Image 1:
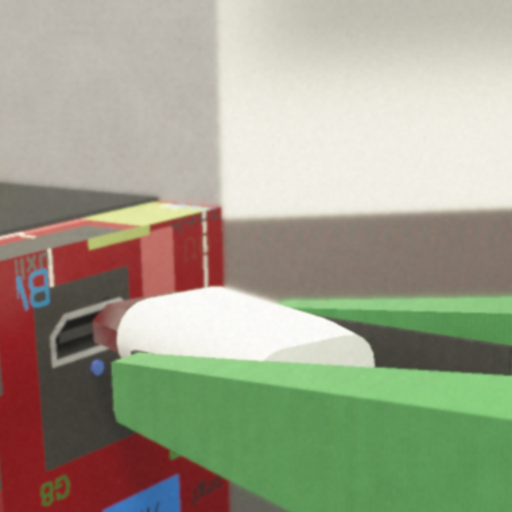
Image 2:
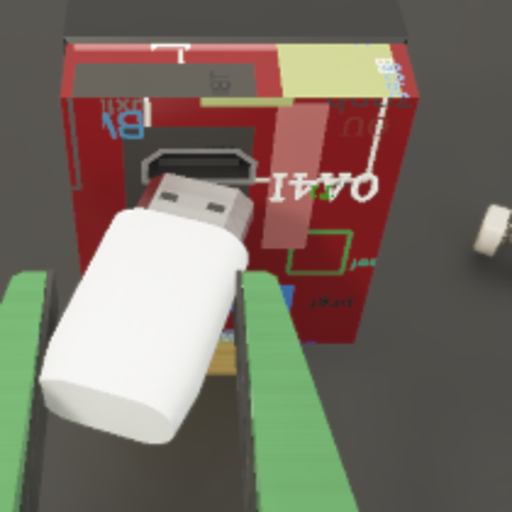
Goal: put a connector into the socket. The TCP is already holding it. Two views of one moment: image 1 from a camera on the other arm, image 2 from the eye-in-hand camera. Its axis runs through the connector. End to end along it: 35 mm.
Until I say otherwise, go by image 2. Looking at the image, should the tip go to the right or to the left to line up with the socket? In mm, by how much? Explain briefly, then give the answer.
Tip at (202, 192), socket at (199, 166)
Gap along the axis ≈ 8.3 mm
Pushed straight in, it lands at (200, 149)
Its miss has a component of 2.2 px to the right
Scale that way ≈ 7.31 px/mm
Offset = 2.2 / 7.31 = 0.3 mm
=> left, 0.3 mm
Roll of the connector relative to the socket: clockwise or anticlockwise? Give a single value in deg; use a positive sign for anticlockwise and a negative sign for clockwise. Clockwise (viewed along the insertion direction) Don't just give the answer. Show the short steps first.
Across its tip, its midline runs from (151, 180) to (254, 204)
Matched to the socket, that would run from (151, 180) to (254, 204)
So it's rolled about 0°
=> 0
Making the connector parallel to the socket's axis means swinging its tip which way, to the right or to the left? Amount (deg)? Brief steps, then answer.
Tip at (202, 192)
30 mm back along its center line: (121, 373)
If it were straight, that would be at (208, 386)
The difference has a component of 86.9 px to the left
At about 9.14 px/mm, that's 86.9 / 9.14 = 9.5 mm
Its back end leans asin(9.5 / 30) = 18° that way, so its tip points to the right
=> left, 18°
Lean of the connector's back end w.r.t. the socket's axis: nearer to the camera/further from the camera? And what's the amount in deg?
nearer, 1°
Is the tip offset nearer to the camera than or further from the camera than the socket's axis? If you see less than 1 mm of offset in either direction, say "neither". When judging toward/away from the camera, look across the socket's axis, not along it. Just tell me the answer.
nearer
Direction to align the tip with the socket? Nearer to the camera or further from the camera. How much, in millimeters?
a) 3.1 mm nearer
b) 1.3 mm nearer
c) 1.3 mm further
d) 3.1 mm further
d
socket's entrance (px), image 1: (93, 329)
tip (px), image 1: (141, 314)
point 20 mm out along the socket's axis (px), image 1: (214, 352)
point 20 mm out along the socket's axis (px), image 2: (202, 276)
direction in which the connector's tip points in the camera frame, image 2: [0.32, -0.73, 0.61]
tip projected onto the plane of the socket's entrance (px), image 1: (93, 306)
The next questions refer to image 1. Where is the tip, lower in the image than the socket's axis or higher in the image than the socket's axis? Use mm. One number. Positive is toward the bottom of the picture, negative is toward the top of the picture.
-3.0
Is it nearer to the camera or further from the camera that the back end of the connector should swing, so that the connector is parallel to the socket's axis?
further
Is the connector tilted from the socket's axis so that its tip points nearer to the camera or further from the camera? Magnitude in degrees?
further, 18°
